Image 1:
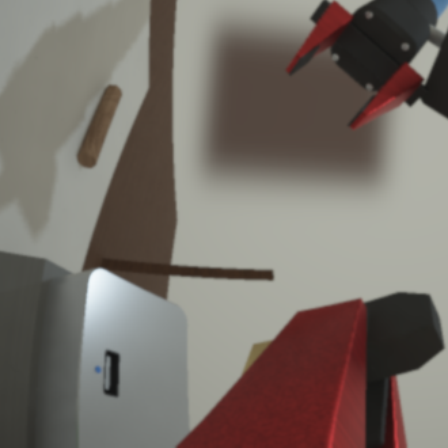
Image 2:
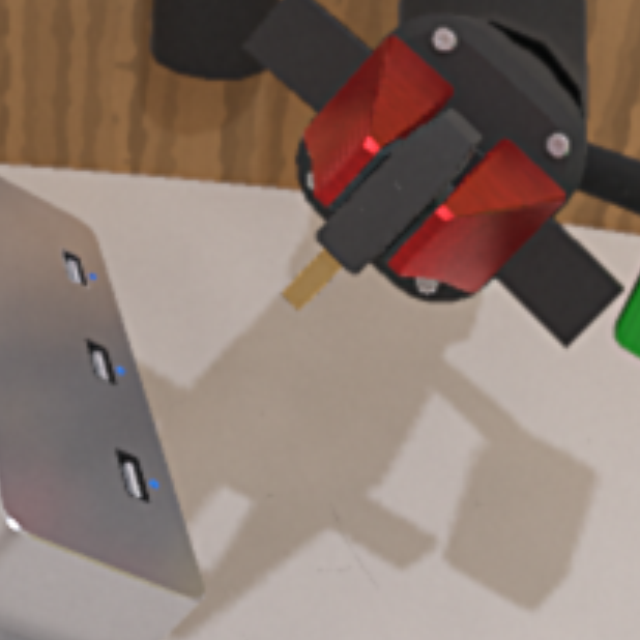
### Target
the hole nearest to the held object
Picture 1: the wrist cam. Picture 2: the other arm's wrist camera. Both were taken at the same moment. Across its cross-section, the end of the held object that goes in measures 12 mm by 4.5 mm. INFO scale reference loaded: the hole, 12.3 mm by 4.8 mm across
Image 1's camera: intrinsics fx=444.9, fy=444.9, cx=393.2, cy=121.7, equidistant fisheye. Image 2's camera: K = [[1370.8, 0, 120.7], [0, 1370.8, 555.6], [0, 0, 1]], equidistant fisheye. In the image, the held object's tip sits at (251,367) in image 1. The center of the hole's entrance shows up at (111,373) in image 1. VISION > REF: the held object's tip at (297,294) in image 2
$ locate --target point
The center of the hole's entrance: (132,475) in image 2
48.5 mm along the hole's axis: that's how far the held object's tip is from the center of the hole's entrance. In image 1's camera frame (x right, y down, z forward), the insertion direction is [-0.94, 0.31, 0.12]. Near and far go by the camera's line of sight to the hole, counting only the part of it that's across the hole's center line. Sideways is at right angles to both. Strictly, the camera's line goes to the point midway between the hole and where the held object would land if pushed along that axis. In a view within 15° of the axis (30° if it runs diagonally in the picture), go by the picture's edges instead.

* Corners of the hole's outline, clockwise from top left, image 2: (117,450), (136,458), (148,501), (128,492)
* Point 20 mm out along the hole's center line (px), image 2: (197,404)
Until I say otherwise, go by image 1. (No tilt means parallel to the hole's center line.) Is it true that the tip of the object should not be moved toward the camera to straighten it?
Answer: Yes
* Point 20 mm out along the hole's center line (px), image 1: (160,372)
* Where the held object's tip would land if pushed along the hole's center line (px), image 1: (110,375)
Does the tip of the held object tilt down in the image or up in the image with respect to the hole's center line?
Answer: Down
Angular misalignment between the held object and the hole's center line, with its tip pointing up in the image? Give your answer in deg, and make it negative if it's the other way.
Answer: -3.4
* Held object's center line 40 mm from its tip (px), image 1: (423,324)
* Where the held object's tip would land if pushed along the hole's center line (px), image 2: (133,473)
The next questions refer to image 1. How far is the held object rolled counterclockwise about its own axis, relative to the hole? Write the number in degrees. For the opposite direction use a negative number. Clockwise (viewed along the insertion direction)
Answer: -37.4
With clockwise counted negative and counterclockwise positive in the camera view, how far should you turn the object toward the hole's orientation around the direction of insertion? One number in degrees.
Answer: +37.4°
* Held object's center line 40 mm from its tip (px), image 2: (452,137)
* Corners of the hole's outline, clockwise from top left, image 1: (106,350), (118,354), (117,396), (104,393)
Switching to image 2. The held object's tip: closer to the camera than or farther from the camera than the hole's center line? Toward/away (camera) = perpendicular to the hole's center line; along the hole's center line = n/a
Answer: Farther
